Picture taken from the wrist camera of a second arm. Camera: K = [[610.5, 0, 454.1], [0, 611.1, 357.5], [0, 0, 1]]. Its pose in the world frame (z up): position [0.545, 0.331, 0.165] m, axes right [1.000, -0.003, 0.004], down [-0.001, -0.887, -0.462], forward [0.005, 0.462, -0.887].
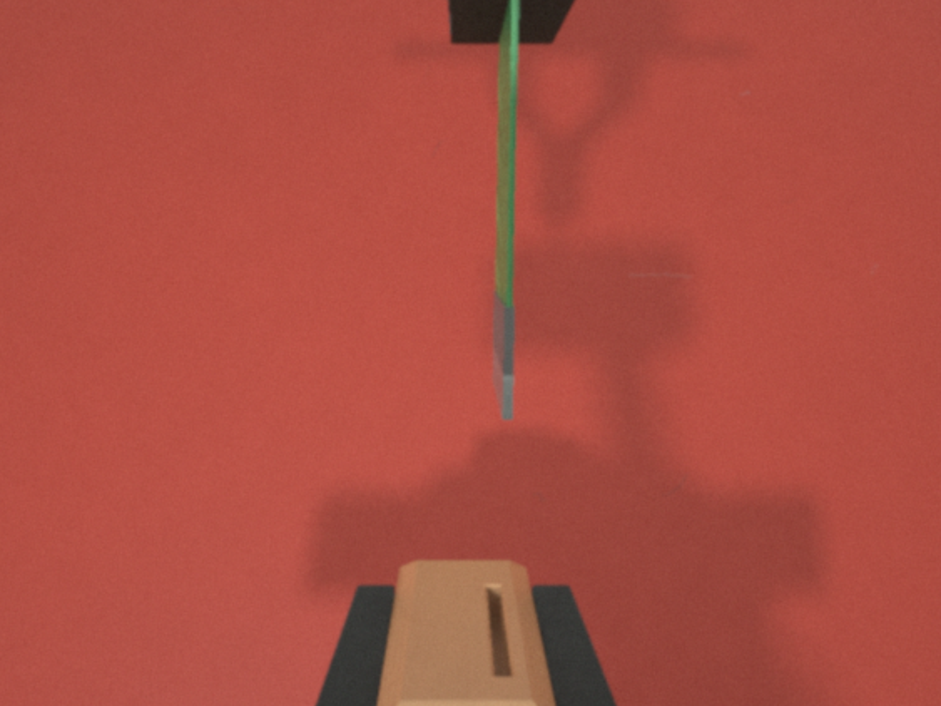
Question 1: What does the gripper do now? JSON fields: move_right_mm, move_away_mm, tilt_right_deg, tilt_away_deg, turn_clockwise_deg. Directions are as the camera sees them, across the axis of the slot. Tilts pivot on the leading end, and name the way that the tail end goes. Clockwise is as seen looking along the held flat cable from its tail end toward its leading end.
{"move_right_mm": 0.0, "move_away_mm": 0.0, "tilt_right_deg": 0, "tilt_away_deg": 0, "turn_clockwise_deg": 0}

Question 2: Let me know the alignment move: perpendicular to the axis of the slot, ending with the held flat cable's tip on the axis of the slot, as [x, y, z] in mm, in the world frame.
[0.0, 0.0, 0.0]

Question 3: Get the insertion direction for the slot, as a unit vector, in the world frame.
[0.00, -0.78, -0.63]

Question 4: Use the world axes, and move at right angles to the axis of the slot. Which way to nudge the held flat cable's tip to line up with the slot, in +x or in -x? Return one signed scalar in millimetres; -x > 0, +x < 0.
0.0
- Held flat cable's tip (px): (501, 398)
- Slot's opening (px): (497, 624)
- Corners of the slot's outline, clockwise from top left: (486, 584), (500, 584), (512, 674), (494, 674)
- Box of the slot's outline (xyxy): [486, 584, 512, 674]
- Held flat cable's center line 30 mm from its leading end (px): (506, 74)
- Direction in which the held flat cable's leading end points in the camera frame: [0.00, 0.98, 0.20]
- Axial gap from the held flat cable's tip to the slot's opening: 25.3 mm
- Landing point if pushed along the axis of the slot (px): (497, 624)
